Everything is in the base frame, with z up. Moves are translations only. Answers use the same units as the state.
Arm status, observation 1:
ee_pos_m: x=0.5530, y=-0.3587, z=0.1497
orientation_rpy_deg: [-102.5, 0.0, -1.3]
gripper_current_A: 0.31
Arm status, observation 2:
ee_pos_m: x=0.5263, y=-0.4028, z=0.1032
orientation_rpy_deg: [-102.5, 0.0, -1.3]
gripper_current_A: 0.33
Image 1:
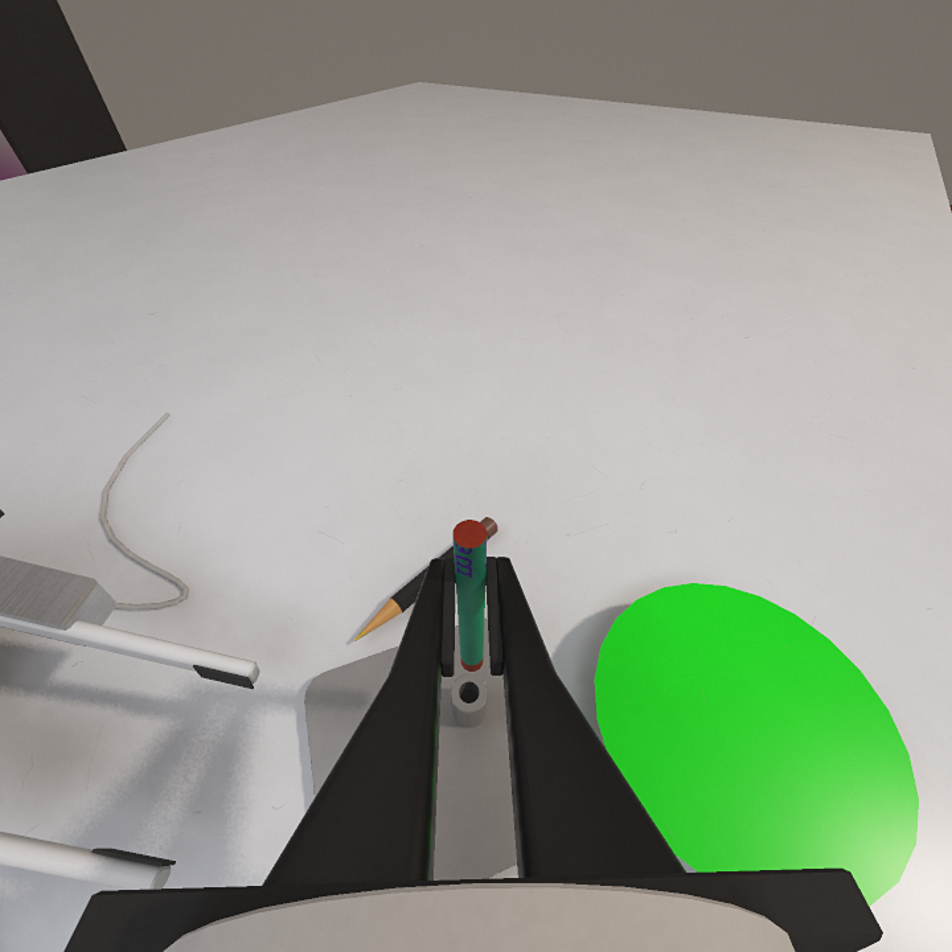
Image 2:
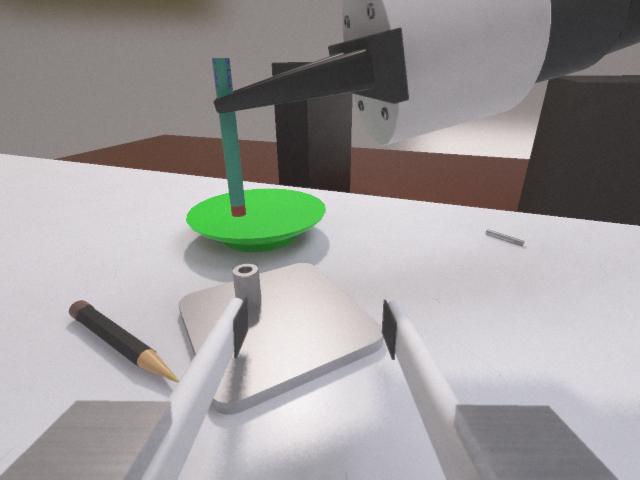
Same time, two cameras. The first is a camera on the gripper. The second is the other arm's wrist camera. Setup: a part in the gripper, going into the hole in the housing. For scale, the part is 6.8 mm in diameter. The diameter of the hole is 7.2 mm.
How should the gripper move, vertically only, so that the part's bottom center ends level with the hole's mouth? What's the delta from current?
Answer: x=0.0000, y=0.0000, z=-0.0295

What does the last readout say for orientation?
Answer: [-102.5, 0.0, -1.3]
